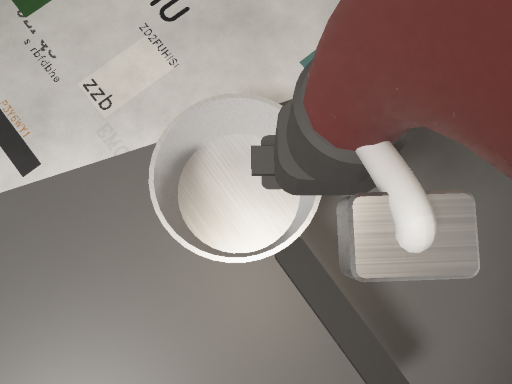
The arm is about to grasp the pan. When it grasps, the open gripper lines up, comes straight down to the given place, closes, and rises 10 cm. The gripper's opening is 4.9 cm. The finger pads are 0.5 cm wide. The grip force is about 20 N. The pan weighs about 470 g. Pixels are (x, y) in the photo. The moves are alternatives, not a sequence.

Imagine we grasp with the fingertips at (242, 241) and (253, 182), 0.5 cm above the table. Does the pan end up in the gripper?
No

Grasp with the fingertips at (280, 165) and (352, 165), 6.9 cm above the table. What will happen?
The fingers miss it, and close on air.
